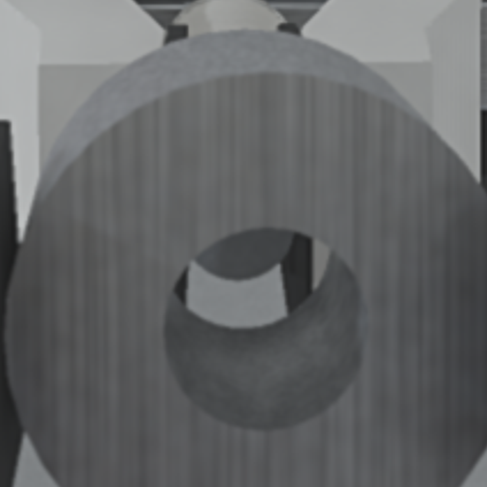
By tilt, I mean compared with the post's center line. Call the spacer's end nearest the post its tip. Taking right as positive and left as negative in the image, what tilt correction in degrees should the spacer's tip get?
3°

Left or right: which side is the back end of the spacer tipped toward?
Right
